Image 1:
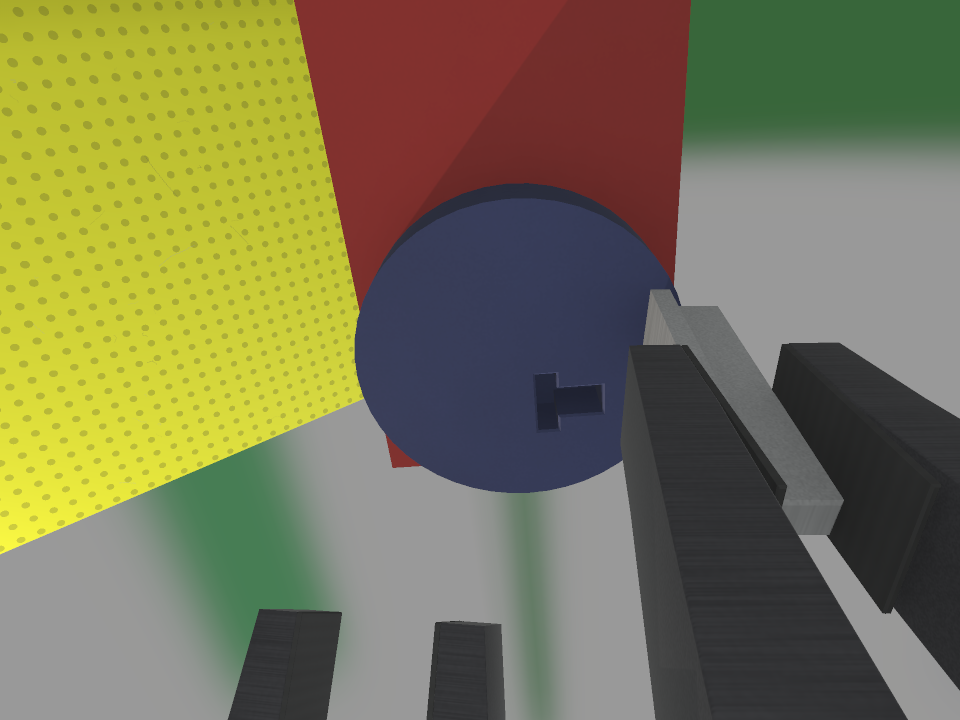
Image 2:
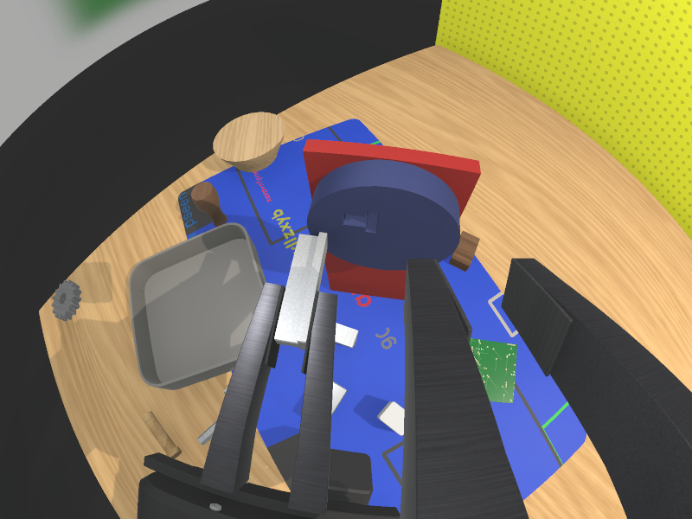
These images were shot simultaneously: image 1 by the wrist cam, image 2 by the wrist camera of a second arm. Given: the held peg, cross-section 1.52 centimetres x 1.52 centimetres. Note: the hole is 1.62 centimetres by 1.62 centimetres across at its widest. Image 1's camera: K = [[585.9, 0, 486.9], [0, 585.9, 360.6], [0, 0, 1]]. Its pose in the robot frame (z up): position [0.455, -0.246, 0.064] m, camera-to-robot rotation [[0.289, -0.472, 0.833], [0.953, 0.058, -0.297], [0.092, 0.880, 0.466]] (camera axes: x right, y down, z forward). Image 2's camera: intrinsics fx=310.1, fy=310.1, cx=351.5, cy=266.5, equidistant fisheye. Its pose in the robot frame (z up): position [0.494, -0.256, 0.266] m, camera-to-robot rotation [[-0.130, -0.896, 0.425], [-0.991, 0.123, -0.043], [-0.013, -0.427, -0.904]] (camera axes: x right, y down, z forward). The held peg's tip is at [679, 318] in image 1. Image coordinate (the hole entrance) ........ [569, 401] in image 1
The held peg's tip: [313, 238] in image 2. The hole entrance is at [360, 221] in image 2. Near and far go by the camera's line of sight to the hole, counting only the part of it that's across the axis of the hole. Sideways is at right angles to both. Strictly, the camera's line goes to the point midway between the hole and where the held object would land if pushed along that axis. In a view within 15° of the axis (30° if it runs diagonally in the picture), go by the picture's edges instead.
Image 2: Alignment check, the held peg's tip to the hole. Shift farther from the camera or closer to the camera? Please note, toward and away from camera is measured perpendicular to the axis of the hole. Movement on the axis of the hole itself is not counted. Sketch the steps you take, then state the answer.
Image 2: tip at [313, 238], hole at [360, 221]
Image 1: tip at [679, 318], hole at [569, 401]
Let g be the gap along the axis, d the offset away from image 2's camera, and s the offset to the right in image 2
s ≈ -21.4 mm
In image 2 it looks 13.1 mm out along the axis: 0.84 g + 0.55 d + 0.05 s = 13.1
In image 1 it looks -13.4 mm out along the axis: 0.54 g - 0.8 d - 0.26 s = -13.4
Solving: g = 0.9 mm, d = 24.3 mm
Answer: closer

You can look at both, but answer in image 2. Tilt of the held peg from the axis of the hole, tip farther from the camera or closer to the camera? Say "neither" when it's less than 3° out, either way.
farther

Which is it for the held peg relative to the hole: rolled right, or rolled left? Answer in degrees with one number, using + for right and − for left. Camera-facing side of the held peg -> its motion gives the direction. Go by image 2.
4

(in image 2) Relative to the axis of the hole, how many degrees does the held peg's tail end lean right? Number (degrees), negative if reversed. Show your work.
Tip at [313, 238]
50 mm back along its center line: [294, 325]
If it were straight, that would be at [293, 327]
The difference has a component of 1.7 px right
At about 2.08 px/mm, that's 1.7 / 2.08 = 0.8 mm
Its tail end leans asin(0.8 / 50) = 1° that way, so its tip points left
Answer: 1
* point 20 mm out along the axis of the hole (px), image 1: [580, 450]
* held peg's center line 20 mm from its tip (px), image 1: [704, 367]
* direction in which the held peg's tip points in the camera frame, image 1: [0.03, -0.54, 0.84]
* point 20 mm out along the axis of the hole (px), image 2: [353, 258]
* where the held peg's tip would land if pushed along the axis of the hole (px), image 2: [313, 237]
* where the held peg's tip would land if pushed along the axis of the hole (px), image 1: [678, 317]
